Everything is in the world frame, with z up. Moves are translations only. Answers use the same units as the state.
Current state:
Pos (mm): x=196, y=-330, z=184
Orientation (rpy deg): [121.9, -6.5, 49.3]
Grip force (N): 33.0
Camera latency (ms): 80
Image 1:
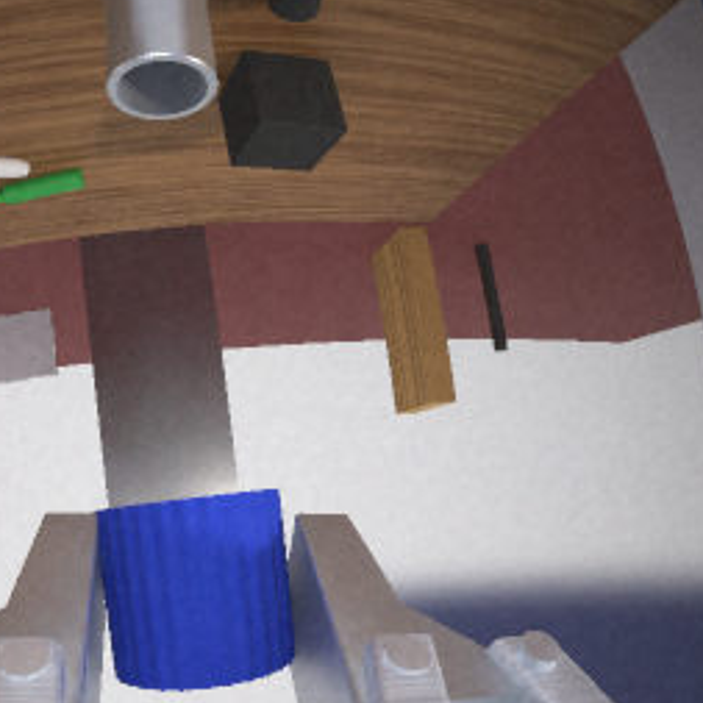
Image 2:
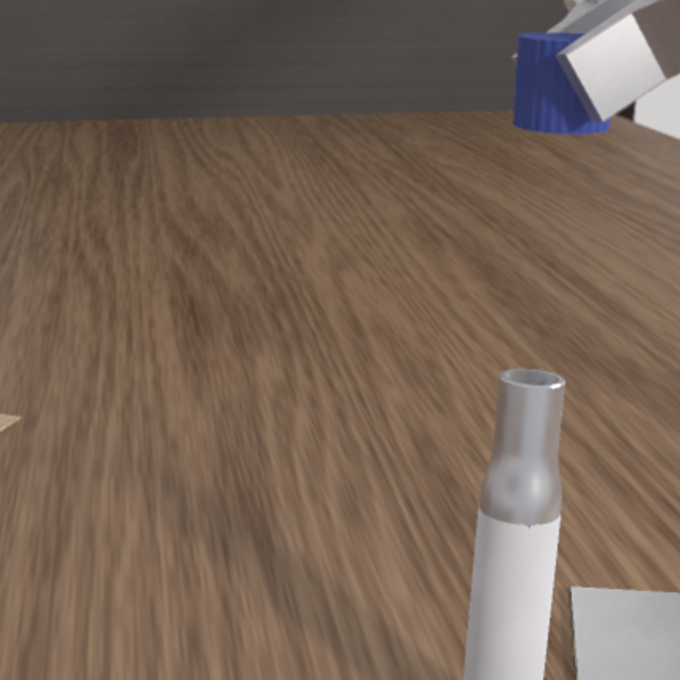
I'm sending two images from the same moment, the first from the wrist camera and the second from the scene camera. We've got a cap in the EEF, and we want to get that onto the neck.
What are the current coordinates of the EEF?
x=196, y=-330, z=184

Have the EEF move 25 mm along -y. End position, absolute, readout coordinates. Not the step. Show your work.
Now at x=196, y=-330, z=184
Move by x=0, y=-25, z=0
x: 196 + 0 = 196
y: -330 - 25 = -355
z: 184 + 0 = 184
Final answer: x=196, y=-355, z=184

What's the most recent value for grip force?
33.0 N
